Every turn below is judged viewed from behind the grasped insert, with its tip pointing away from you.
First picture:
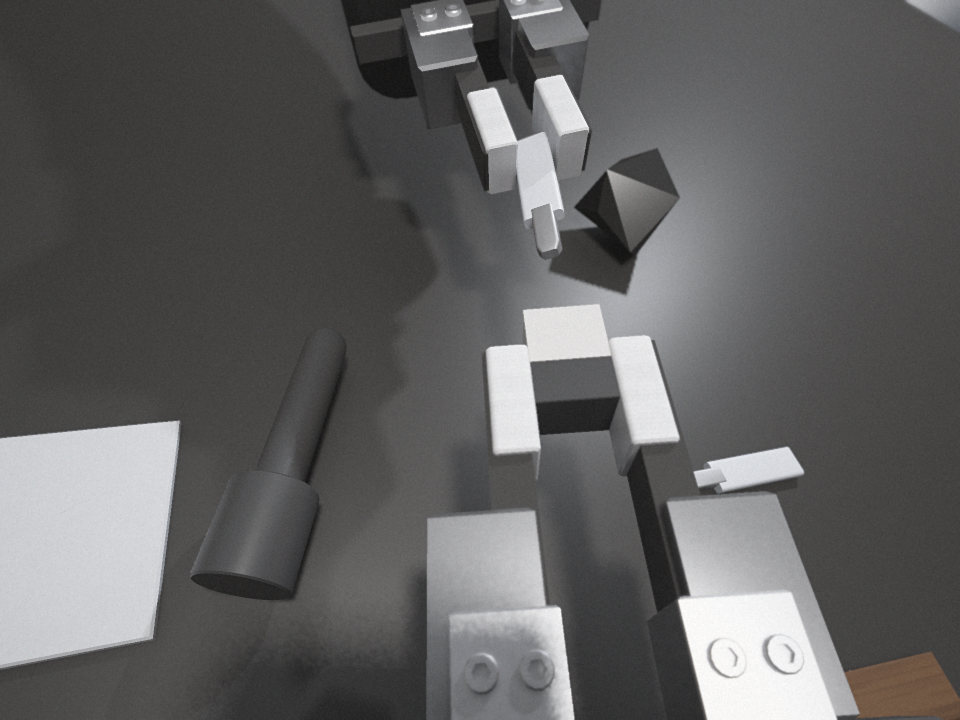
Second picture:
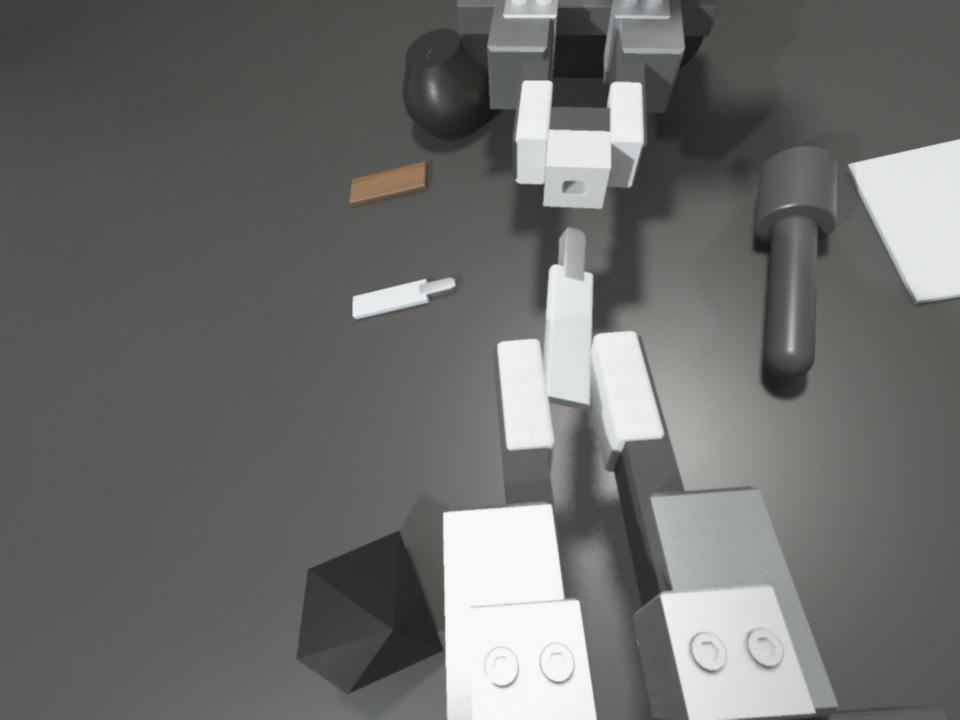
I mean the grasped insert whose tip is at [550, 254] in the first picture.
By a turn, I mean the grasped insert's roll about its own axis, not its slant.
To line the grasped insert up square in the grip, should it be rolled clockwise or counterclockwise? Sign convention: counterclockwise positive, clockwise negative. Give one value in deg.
+17
